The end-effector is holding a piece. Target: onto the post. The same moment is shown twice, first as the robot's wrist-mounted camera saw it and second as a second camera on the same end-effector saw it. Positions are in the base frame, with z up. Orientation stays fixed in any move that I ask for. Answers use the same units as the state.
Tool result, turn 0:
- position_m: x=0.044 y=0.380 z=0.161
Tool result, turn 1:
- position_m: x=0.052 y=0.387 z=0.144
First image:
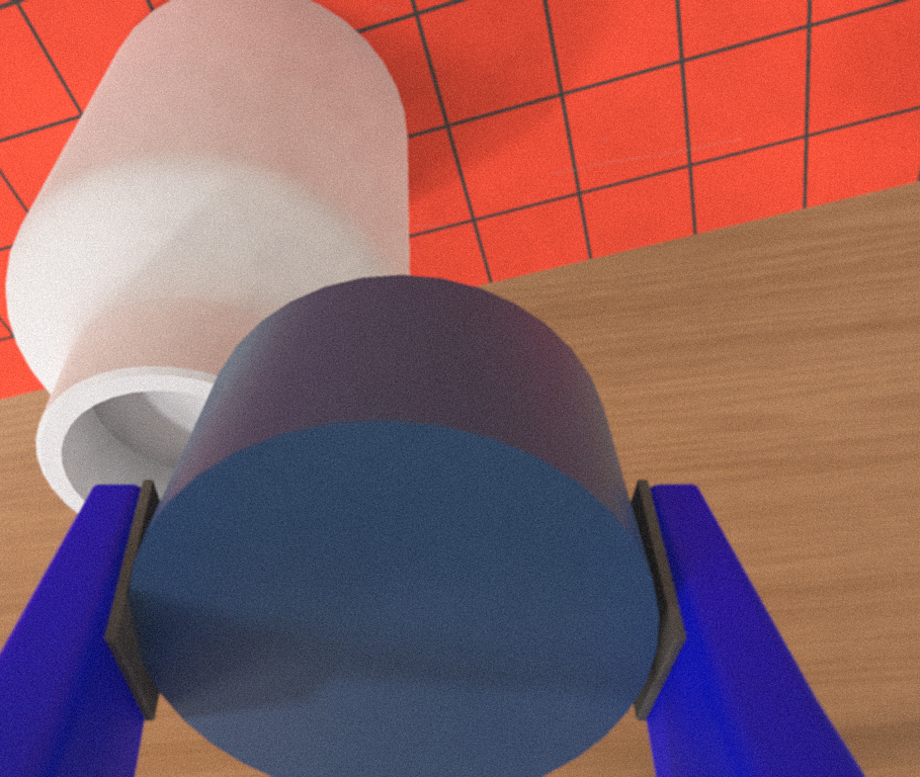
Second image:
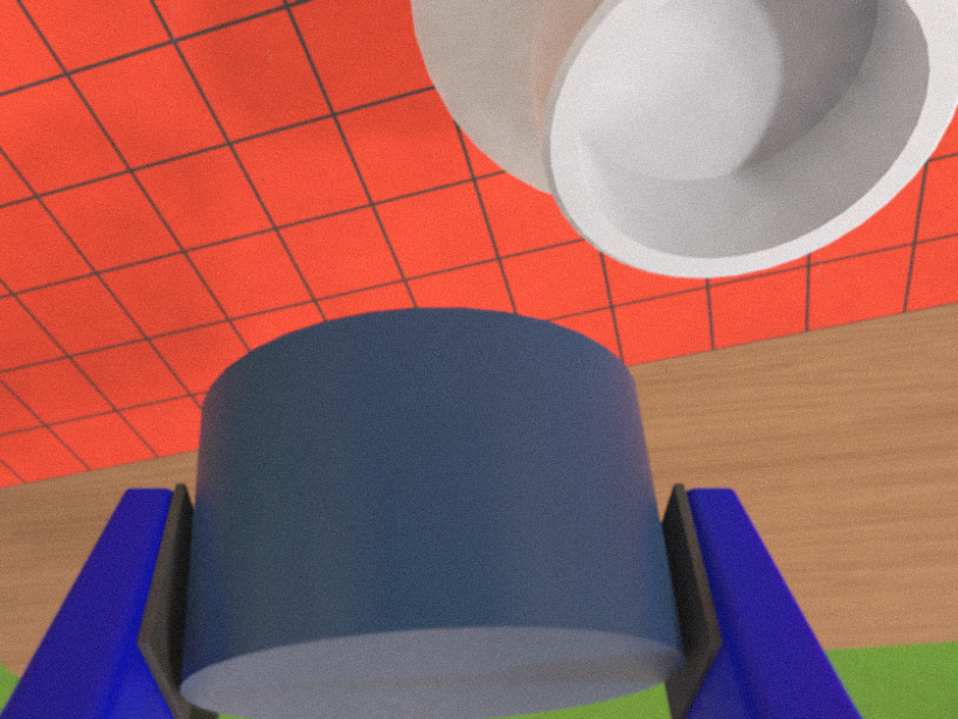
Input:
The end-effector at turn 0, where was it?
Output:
x=0.044 y=0.380 z=0.161

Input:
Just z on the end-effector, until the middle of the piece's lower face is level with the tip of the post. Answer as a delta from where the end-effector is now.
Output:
x=0.000 y=0.000 z=-0.021
